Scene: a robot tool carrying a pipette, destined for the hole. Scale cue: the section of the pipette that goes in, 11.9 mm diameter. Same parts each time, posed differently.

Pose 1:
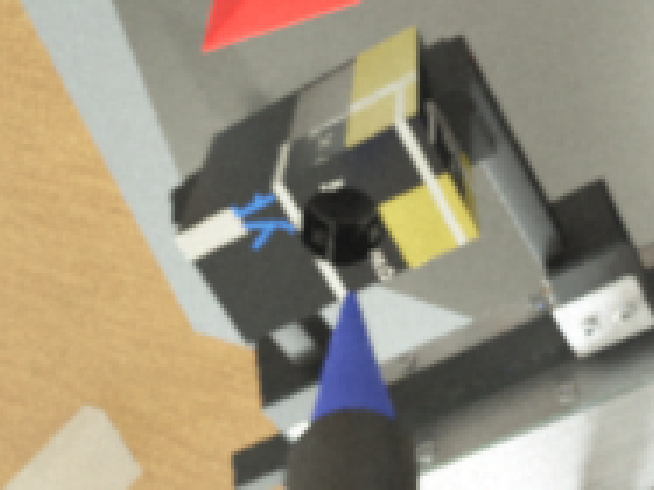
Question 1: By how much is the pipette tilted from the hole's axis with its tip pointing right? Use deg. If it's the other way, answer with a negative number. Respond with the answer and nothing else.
-2
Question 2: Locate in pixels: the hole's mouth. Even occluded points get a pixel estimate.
(341, 227)
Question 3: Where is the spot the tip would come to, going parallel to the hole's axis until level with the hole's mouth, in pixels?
(356, 233)

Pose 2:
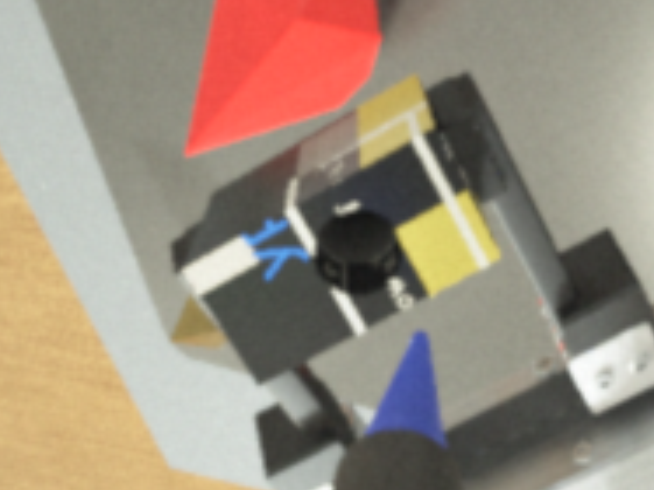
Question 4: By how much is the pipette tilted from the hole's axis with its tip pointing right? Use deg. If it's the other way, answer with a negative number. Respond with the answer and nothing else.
6
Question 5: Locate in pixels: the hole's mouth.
(357, 253)
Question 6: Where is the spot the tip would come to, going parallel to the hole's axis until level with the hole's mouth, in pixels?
(416, 306)

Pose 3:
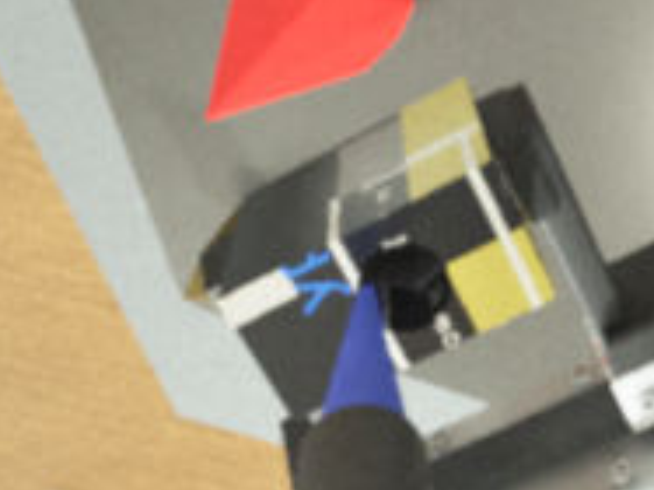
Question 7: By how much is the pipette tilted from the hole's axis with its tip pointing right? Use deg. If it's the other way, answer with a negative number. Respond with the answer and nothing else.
1
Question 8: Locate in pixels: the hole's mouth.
(403, 288)
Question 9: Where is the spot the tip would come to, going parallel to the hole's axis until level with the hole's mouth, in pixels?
(366, 291)

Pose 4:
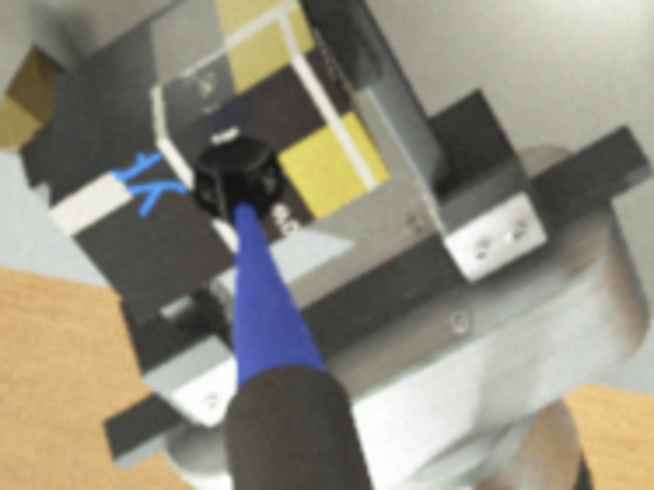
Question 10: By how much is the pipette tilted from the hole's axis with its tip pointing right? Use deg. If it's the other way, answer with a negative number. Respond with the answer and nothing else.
0
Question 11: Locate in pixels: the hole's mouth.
(238, 182)
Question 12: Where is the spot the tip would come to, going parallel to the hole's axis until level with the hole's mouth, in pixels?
(239, 187)

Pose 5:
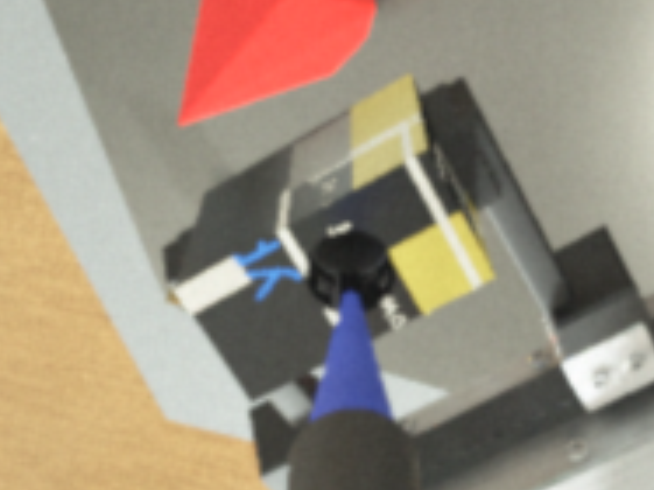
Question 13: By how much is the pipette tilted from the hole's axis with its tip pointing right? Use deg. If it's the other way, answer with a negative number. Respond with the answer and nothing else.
0
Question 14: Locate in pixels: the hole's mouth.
(350, 273)
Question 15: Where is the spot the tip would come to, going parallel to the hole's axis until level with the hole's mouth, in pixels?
(350, 273)
